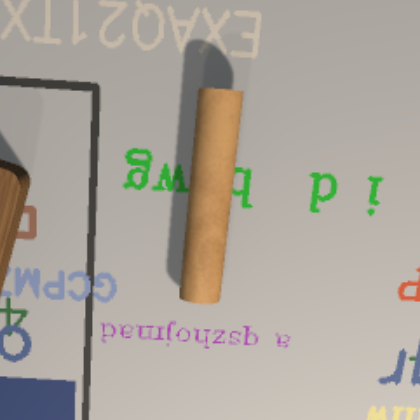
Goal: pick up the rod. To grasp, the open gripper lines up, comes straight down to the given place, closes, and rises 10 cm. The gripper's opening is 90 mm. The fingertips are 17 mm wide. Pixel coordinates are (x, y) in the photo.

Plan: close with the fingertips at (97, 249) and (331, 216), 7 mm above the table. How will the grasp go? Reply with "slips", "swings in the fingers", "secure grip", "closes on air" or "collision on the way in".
secure grip
